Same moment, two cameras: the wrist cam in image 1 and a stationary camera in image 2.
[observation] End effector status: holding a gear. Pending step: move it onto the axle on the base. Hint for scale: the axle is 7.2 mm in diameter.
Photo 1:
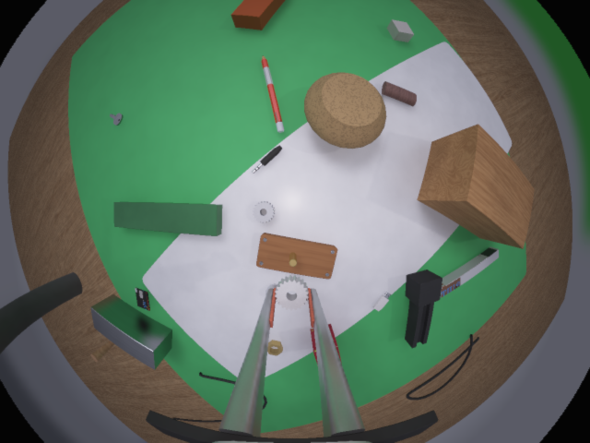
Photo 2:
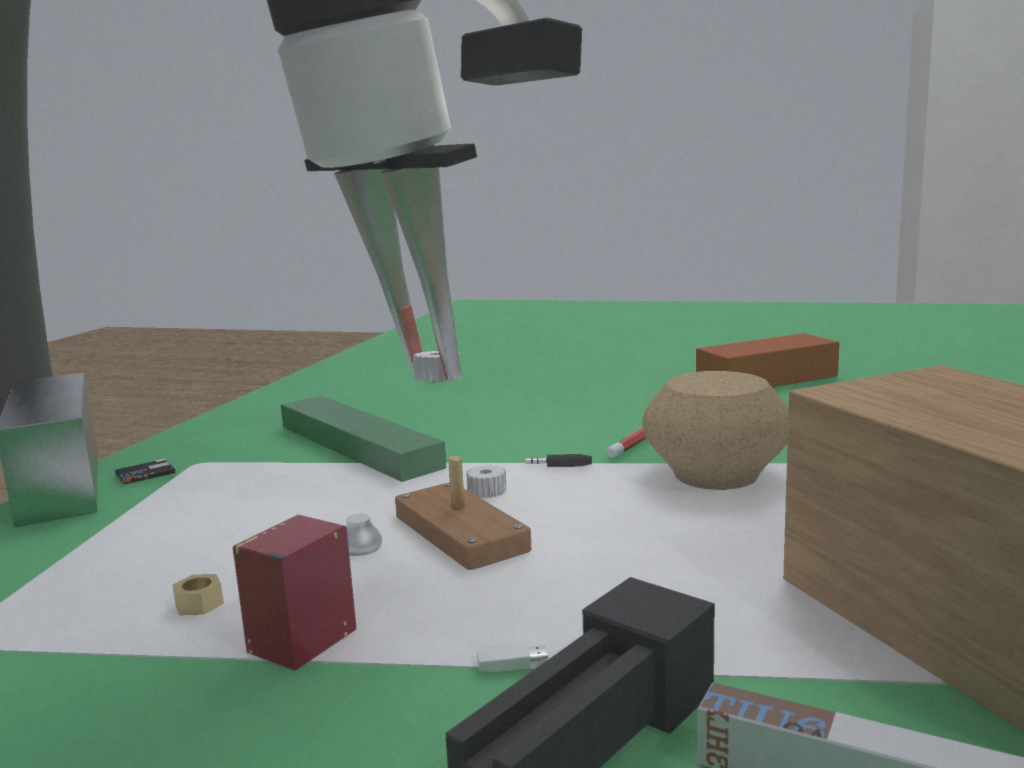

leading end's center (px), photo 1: (292, 289)
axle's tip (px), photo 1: (293, 263)
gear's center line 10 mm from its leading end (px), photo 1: (291, 294)
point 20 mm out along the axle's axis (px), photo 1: (293, 270)
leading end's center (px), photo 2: (437, 378)
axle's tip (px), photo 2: (454, 457)
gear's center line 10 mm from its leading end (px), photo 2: (436, 358)
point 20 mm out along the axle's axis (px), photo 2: (452, 420)
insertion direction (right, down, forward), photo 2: [0.05, 0.97, 0.25]
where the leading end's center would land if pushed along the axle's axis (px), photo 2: (442, 461)
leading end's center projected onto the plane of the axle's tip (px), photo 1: (292, 270)

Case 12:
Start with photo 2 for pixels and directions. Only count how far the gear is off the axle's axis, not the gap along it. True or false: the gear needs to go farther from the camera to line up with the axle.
True

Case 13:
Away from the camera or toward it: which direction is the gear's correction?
Away from the camera.

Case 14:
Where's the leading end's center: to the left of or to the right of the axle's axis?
left

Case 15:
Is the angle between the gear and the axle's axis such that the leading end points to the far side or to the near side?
near side

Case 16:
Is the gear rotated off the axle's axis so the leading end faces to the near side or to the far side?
near side
